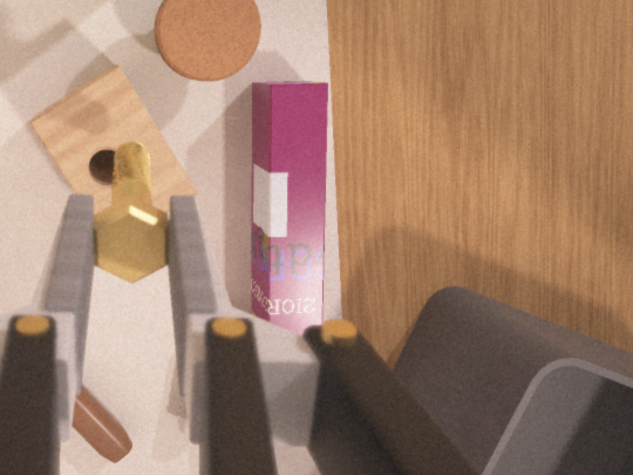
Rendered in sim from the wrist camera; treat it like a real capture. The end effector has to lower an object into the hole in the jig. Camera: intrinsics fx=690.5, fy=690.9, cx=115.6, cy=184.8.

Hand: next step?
Swing the object's rear end 3.4 deg right and 11.9 deg up in the image, pivoting on its leading end. Shift the object 6.5 mm left and 6.5 mm down in the image. Then slide it straight in.

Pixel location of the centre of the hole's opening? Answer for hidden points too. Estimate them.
(106,168)

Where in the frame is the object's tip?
(132,157)

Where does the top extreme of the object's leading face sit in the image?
(132,140)

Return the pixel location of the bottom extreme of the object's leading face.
(131,173)

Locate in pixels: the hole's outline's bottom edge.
(106,186)

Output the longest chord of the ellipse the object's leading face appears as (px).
34 px

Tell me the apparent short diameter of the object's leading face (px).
32 px

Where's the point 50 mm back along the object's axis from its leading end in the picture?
(131,237)

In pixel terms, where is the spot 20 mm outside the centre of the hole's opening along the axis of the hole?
(108,178)

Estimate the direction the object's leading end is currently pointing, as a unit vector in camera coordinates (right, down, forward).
[0.02, -0.38, 0.93]

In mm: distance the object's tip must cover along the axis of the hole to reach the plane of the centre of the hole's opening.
Unclear when looking along the axis: about 13 to 35 mm. A look from the side would help.

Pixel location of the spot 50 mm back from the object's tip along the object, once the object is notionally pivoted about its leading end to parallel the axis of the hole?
(146,190)

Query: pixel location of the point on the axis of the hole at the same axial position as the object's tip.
(108,180)

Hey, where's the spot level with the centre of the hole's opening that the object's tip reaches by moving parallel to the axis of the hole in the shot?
(127,147)
